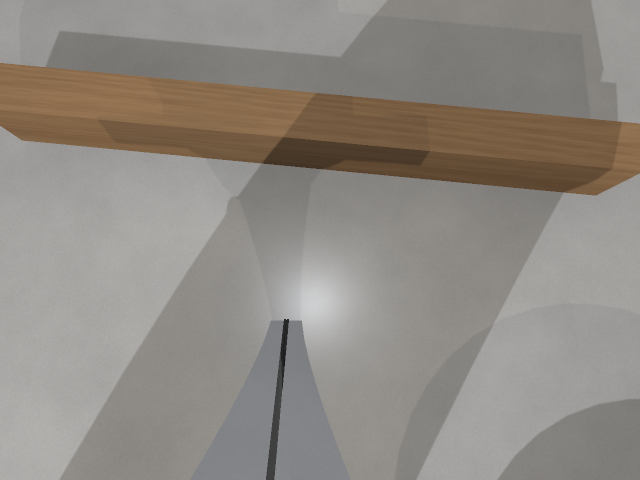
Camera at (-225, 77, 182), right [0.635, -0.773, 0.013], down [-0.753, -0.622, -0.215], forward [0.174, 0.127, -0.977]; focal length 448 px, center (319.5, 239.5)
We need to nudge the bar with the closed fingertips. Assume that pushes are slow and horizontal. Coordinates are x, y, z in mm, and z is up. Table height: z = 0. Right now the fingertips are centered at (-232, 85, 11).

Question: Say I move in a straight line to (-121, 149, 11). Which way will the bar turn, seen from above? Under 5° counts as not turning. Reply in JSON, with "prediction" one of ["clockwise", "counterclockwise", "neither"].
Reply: {"prediction": "counterclockwise"}

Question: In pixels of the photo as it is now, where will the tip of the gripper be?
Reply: (338, 38)

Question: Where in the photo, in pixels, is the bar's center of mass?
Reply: (309, 132)

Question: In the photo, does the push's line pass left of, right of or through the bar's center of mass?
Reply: Right of it

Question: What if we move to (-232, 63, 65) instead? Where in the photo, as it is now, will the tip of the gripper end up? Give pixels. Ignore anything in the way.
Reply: (341, 395)

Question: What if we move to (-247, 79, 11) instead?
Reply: (272, 380)

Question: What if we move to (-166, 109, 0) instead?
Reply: (344, 180)
